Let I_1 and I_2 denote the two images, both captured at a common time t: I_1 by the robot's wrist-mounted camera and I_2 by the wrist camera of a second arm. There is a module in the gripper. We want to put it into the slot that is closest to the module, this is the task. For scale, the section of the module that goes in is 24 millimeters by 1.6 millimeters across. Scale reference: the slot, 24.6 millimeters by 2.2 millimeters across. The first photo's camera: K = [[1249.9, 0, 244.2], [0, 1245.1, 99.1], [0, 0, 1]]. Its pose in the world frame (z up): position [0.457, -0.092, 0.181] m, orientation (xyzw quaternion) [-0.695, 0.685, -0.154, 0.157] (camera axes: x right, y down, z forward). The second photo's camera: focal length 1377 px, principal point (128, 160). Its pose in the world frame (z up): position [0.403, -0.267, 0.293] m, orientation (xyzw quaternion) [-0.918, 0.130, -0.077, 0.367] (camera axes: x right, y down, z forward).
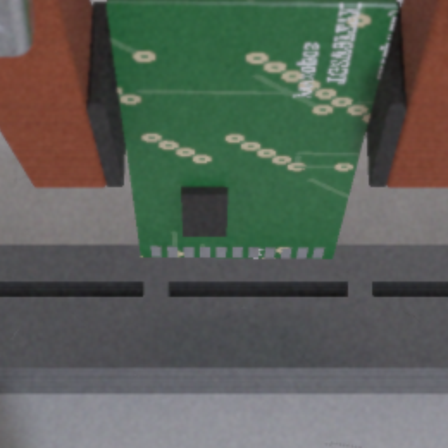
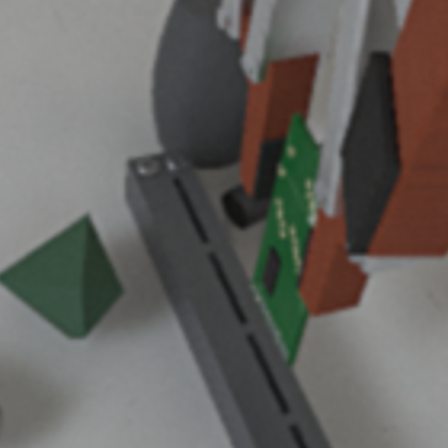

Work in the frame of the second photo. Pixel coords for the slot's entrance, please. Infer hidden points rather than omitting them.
(267, 373)
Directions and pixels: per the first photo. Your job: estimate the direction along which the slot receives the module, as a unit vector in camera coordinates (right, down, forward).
[0.00, 0.43, 0.90]
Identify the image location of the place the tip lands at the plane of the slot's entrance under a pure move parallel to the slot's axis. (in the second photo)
(264, 363)
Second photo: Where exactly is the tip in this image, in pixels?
(271, 325)
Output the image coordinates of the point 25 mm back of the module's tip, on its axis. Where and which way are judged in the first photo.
(241, 171)
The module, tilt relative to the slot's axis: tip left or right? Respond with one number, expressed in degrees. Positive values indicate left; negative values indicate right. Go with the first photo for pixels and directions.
2
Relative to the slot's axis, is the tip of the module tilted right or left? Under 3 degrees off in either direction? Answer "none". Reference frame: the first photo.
none
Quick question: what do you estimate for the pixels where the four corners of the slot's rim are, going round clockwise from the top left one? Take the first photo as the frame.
(168, 281), (347, 281), (348, 297), (167, 297)
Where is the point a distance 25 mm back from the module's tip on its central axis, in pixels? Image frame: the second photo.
(289, 260)
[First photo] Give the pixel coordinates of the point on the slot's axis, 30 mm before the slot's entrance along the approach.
(260, 213)
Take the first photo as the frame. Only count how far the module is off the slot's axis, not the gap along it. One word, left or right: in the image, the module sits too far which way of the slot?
left
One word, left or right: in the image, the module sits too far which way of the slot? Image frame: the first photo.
left
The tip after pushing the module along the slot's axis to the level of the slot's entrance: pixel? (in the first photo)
(237, 288)
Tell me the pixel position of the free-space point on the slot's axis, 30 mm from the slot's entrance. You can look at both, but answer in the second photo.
(283, 296)
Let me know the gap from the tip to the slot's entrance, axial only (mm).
15.4
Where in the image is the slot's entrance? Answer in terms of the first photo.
(258, 289)
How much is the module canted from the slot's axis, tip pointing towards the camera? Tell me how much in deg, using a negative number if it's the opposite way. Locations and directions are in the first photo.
2
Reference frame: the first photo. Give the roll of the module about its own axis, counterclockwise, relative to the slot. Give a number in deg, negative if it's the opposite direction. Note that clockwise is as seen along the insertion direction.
0
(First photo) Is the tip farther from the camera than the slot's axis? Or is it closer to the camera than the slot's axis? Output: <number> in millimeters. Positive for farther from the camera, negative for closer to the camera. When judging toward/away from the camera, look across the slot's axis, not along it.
0.1
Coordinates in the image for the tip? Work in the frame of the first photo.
(236, 252)
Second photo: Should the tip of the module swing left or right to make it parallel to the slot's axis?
Right
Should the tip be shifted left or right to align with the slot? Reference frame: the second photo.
Right
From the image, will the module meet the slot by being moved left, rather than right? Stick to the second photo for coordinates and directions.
No
